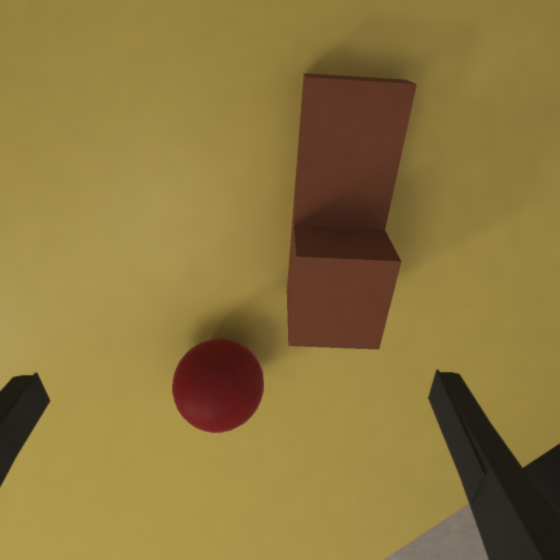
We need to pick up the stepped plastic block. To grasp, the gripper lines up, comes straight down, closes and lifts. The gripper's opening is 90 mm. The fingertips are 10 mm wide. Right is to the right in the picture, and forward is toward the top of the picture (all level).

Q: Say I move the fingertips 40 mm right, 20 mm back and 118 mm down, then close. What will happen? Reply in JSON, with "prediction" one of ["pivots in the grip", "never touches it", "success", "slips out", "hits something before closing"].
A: {"prediction": "success"}

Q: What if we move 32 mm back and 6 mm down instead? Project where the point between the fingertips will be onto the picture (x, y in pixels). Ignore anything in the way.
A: (246, 448)

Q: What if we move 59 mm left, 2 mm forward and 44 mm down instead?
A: (66, 277)

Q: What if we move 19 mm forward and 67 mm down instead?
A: (251, 201)

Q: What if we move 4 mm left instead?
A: (222, 385)

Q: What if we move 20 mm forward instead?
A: (232, 317)

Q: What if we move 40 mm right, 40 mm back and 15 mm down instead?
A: (373, 438)

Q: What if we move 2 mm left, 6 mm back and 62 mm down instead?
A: (248, 270)

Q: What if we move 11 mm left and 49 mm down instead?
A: (217, 274)
